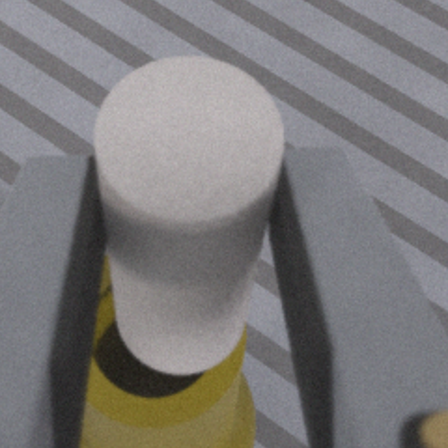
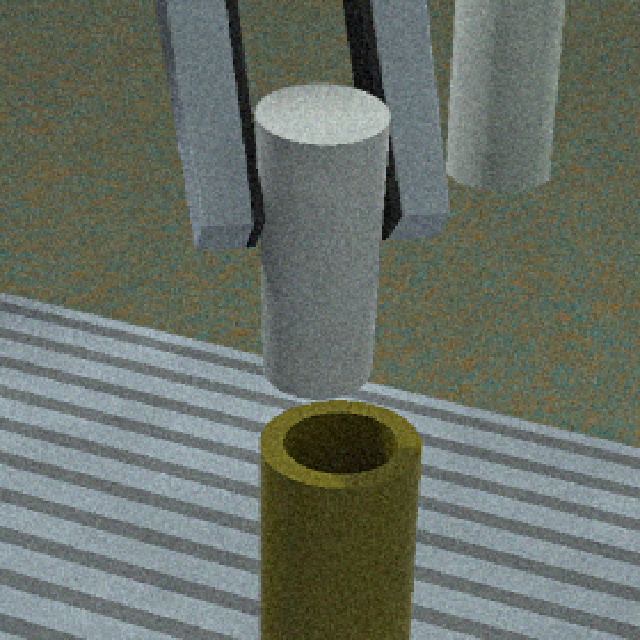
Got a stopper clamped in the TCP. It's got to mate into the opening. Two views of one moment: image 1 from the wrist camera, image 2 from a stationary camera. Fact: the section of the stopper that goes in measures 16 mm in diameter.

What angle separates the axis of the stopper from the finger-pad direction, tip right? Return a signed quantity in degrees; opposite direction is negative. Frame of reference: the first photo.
-2

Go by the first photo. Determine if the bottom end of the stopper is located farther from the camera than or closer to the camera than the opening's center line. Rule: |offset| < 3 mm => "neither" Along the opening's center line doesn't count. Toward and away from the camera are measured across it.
neither

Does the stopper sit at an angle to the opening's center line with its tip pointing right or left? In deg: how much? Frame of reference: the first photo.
left, 1 deg

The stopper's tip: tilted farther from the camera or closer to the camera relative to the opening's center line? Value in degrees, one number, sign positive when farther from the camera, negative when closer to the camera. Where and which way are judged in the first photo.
-5

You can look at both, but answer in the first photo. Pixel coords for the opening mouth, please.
(154,330)

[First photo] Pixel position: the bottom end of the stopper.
(181,309)

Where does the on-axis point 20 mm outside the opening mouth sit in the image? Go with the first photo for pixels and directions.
(150,278)

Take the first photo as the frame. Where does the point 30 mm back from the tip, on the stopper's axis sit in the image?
(187,184)

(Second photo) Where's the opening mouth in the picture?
(340,442)

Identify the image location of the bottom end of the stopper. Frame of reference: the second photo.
(317,367)

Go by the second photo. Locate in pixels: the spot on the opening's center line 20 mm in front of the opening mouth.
(344,319)

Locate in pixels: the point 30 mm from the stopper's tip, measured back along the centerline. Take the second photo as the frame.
(321,178)

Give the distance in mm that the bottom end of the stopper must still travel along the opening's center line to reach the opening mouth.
12.2 mm

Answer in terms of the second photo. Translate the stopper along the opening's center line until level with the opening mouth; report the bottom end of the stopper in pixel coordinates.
(315,440)

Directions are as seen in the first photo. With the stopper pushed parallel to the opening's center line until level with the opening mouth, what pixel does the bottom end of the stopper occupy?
(181,338)
